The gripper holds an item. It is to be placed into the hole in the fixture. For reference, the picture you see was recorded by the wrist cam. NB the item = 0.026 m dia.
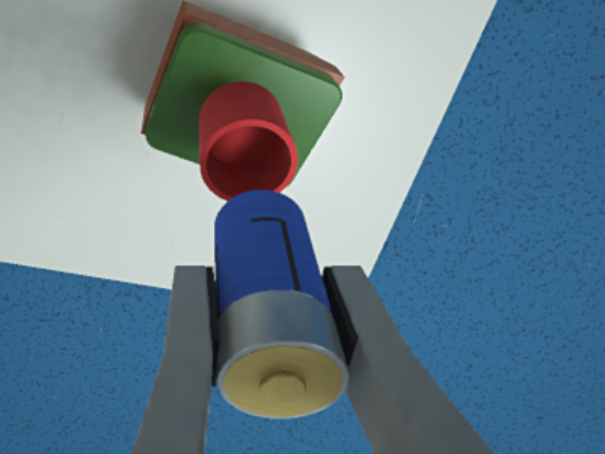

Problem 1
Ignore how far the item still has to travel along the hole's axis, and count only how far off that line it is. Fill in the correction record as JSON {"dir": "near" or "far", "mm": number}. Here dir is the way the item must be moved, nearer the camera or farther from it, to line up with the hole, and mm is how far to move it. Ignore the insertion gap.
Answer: {"dir": "near", "mm": 9.5}
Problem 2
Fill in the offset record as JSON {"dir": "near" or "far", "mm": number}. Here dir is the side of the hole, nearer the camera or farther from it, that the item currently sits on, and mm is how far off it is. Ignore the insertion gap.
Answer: {"dir": "far", "mm": 9.5}
